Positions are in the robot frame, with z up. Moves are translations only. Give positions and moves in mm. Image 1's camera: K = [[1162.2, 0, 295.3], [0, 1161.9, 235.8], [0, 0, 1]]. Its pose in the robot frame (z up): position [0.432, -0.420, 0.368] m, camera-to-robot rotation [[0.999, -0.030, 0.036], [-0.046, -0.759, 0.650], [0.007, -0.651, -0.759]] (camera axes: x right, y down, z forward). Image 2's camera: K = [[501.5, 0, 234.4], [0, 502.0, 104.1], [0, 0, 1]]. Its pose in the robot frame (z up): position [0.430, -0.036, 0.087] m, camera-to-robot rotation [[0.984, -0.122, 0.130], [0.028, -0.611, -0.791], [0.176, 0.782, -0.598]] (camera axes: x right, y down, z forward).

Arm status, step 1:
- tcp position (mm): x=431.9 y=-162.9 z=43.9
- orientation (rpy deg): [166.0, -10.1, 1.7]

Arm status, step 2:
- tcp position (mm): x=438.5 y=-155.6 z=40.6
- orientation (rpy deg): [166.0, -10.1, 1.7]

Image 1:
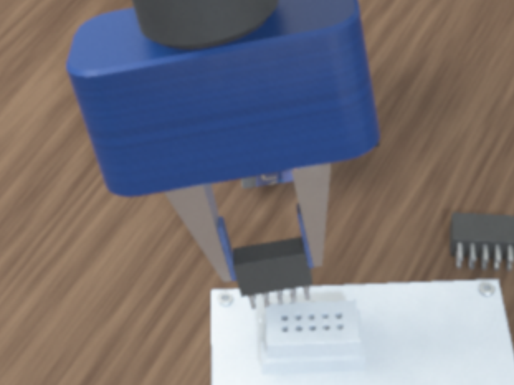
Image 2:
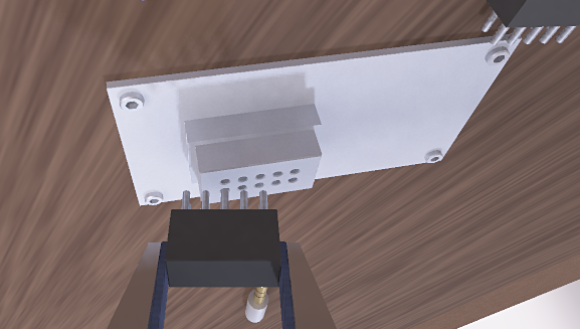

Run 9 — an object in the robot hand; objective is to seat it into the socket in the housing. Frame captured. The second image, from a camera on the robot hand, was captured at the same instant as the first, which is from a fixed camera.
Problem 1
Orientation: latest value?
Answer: [166.0, -10.1, 1.7]
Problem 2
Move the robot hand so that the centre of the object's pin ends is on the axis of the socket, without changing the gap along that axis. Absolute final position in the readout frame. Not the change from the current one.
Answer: x=449.9 y=-161.4 z=40.6
